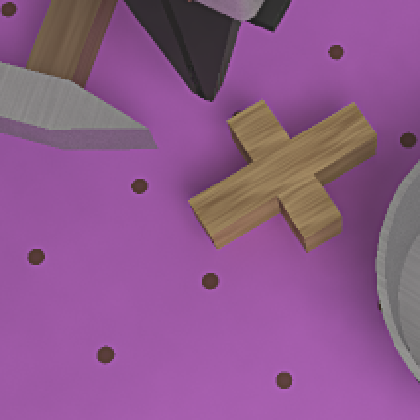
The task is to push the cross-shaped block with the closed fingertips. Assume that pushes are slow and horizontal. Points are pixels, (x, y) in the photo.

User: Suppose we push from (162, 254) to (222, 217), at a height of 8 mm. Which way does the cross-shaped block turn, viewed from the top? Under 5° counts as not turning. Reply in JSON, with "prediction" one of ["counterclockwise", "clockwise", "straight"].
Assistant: {"prediction": "straight"}
